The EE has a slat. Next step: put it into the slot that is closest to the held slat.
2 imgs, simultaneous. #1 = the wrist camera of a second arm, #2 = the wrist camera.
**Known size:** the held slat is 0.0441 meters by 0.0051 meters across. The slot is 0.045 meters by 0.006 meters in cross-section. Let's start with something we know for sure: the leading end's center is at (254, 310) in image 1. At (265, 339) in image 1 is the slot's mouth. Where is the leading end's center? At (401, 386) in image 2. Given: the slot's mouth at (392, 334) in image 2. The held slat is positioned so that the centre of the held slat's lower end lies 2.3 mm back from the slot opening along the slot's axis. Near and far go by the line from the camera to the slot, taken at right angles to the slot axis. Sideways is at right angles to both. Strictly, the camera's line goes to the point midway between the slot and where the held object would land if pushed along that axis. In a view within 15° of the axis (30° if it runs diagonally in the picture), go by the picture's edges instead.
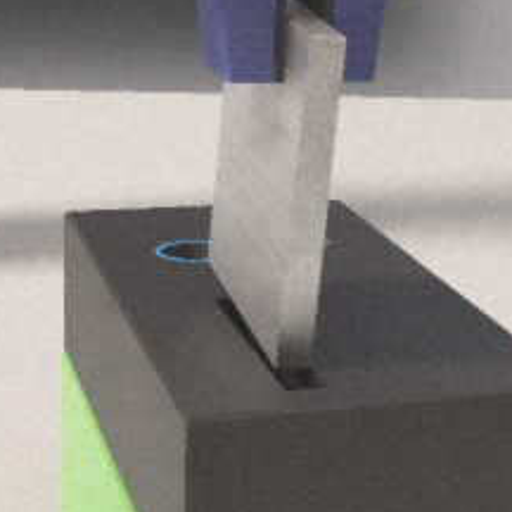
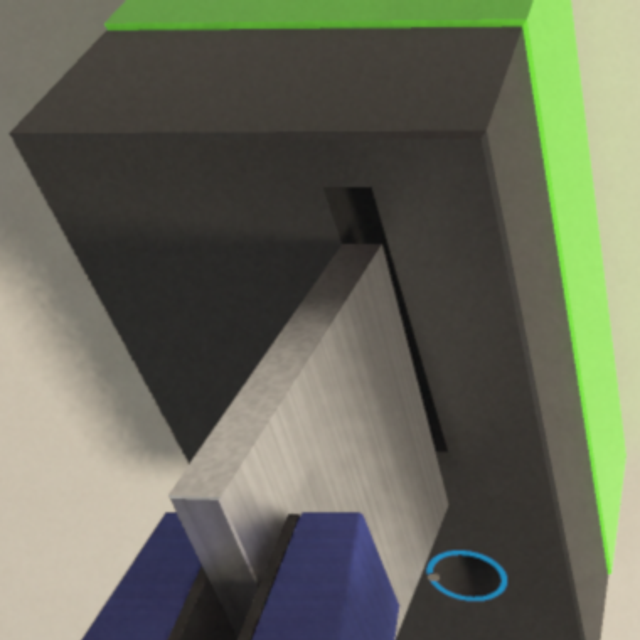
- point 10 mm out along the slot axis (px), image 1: (267, 275)
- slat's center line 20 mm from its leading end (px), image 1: (267, 188)
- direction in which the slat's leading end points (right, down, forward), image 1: [-0.13, 0.96, 0.25]
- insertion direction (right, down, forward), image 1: [-0.05, 0.98, 0.19]
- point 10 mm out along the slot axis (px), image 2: (374, 382)
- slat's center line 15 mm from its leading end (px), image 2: (366, 453)
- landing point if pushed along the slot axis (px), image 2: (404, 375)
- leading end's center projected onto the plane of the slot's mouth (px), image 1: (254, 325)
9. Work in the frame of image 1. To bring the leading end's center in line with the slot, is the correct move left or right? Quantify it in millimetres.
1.8 mm right
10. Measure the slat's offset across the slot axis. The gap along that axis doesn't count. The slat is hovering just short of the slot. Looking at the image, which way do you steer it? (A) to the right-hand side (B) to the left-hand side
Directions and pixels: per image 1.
A
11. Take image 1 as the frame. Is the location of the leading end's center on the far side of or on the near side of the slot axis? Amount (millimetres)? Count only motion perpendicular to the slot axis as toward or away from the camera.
7.1 mm to the far side
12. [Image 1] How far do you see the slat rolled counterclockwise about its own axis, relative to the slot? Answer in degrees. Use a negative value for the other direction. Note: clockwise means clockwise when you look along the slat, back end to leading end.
0
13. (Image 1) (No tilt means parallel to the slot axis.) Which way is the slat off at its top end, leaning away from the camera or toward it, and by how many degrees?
Toward the camera, 4°
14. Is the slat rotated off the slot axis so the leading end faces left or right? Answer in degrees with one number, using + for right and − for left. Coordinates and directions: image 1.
-4
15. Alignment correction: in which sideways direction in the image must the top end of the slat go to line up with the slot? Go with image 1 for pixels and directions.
Left
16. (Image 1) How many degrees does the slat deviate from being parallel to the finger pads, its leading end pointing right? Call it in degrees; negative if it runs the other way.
-3
